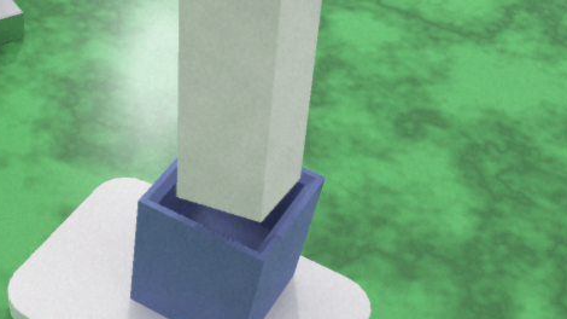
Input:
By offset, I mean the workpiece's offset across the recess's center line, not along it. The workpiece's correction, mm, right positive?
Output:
-1.4 mm
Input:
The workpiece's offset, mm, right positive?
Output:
1.4 mm
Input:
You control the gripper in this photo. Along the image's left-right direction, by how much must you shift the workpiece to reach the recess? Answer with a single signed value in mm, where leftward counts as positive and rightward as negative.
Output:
+1.4 mm
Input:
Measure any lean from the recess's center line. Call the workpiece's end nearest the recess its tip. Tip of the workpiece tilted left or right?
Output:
Right
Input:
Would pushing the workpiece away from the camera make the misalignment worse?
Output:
No
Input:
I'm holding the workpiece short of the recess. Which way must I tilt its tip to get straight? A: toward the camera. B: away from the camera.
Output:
B
